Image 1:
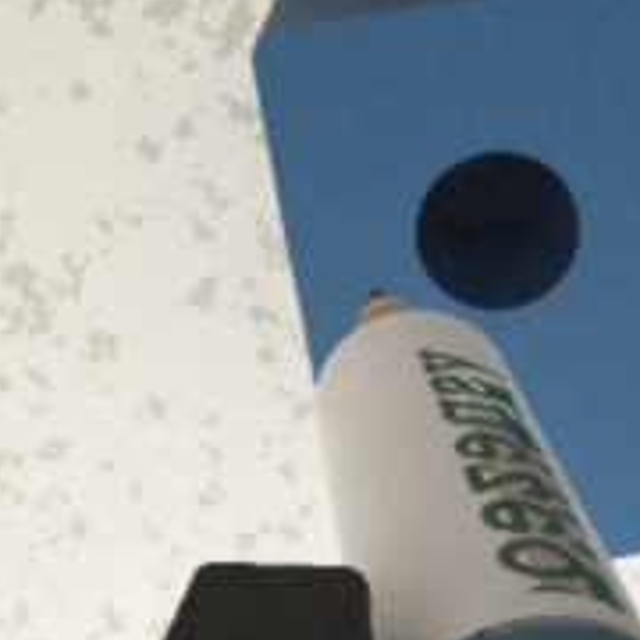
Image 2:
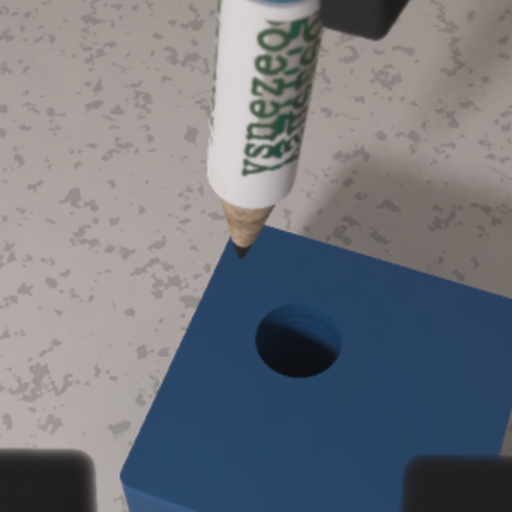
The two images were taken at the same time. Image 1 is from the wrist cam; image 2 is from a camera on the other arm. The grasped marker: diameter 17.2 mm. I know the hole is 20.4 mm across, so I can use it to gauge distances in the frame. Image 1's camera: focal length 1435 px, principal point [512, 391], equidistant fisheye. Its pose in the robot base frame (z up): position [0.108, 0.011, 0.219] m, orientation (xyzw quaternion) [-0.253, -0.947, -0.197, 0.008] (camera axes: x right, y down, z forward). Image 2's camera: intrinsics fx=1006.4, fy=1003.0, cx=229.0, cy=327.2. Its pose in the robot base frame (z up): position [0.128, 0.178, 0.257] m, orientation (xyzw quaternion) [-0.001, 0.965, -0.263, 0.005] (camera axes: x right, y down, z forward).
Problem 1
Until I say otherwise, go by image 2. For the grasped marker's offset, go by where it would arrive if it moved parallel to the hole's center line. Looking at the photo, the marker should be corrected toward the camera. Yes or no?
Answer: Yes
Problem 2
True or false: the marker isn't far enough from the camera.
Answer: False
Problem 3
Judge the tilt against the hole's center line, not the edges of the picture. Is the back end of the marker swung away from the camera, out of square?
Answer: No
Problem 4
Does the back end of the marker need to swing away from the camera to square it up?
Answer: Yes
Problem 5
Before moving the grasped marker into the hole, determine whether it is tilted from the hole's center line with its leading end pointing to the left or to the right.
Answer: left
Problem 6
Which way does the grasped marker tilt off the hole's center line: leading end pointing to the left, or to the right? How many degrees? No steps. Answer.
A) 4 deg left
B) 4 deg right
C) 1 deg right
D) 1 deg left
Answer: A
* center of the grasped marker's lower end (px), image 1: [376, 297]
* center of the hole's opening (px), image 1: [498, 232]
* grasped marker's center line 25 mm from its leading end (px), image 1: [406, 382]
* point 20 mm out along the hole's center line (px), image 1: [517, 280]
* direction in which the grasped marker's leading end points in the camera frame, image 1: [-0.19, -0.37, 0.91]
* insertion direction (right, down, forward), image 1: [-0.12, -0.37, 0.92]
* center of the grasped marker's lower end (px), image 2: [241, 255]
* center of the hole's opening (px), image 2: [298, 339]
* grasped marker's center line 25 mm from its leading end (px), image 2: [249, 187]
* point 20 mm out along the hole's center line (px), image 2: [302, 294]
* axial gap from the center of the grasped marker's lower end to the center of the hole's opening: 24 mm
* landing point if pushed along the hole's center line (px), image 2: [240, 312]
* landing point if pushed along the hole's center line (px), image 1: [371, 236]
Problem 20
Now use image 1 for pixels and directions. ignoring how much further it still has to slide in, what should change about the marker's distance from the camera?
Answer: make it farther
